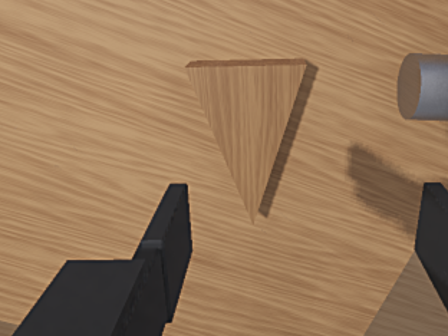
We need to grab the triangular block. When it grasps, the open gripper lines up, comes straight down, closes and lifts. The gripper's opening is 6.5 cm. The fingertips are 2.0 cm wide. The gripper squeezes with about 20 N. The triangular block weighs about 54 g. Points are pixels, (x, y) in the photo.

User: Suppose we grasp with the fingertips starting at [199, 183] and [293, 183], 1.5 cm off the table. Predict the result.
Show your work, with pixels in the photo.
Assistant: Way in: clear.
The fingers overlap it by 0.7 cm from their tips.
Width at the pads: 2.5 cm
Once gripped, the pads press on it about 20° from head-on.
Weight: about 54 g
Center of mass: [249, 119], 4.5 cm horizontally from the middle of where it's gripped
The pads can hold that.
Answer: It's held firmly, and lifts cleanly.
